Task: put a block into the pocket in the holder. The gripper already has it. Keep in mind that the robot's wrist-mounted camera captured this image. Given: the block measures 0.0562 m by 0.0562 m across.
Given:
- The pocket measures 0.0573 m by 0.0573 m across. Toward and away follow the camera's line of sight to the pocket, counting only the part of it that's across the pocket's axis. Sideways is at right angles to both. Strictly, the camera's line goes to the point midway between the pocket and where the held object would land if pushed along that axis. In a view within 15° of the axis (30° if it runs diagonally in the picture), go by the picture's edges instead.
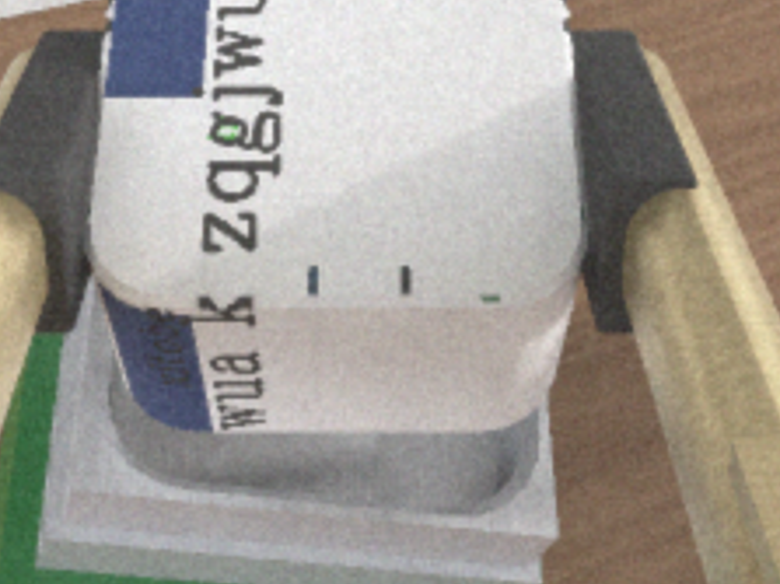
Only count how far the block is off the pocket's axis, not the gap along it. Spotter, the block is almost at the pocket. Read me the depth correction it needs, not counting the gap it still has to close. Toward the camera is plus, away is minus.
+2.4 mm
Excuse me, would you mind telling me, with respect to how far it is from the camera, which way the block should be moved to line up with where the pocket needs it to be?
Nearer the camera
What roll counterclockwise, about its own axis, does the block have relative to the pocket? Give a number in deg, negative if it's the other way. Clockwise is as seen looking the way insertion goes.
0
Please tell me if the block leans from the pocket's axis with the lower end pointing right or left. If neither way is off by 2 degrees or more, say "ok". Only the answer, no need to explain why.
Right
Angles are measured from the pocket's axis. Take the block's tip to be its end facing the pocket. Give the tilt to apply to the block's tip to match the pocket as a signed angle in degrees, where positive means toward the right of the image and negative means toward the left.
-13°
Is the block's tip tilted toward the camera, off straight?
No.
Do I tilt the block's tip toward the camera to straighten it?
Yes.
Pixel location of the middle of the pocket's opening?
(325, 294)
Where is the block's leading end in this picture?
(339, 240)
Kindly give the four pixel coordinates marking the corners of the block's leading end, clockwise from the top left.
(155, 79), (525, 79), (552, 427), (123, 427)
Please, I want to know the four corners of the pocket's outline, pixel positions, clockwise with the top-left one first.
(139, 99), (505, 156), (531, 509), (102, 466)
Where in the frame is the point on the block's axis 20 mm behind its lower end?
(338, 161)
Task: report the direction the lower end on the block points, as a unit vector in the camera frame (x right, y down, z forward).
[0.00, 0.56, 0.83]
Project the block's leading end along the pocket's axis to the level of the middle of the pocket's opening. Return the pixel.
(321, 276)
